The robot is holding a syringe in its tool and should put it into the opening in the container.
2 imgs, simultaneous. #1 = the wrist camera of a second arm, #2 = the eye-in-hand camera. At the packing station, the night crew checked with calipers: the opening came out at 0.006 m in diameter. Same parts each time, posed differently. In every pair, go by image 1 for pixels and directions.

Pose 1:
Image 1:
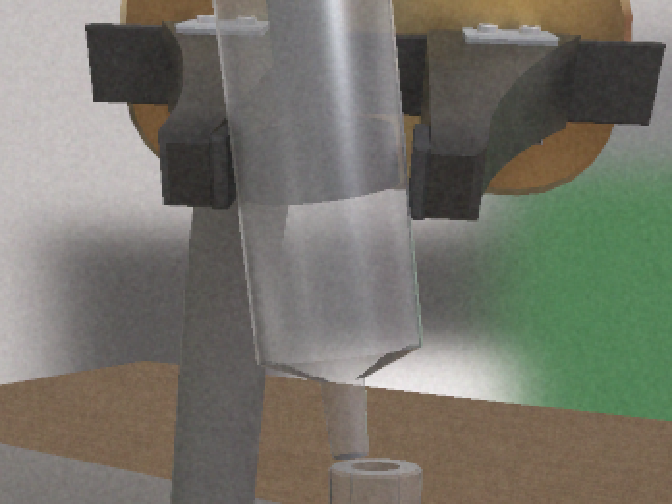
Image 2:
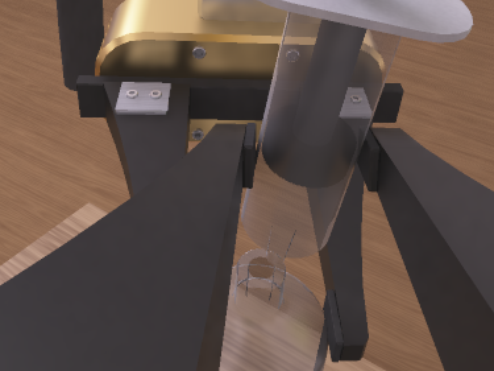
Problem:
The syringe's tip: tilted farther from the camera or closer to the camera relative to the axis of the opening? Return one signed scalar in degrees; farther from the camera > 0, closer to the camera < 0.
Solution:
-1

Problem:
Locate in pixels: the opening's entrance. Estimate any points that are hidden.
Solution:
[375, 466]

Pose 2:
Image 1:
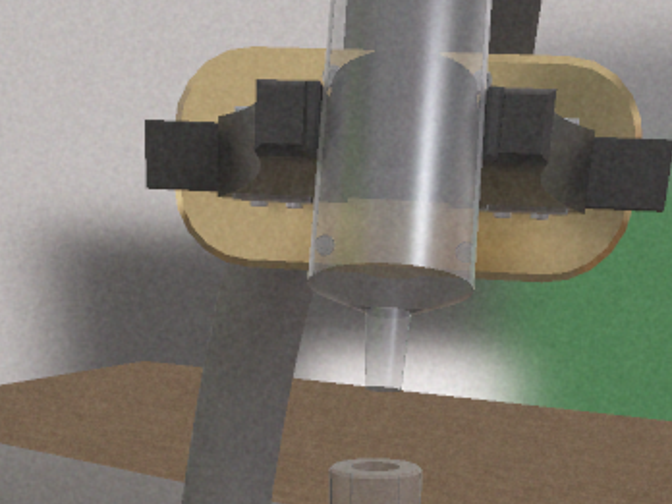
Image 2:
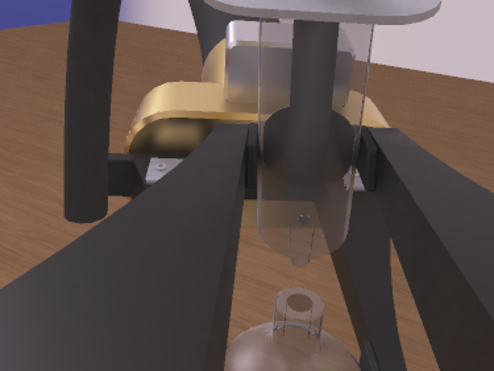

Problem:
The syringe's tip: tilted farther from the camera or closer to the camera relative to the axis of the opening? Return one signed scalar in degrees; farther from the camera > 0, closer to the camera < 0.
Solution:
-15

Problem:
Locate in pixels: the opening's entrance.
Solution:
[375, 466]
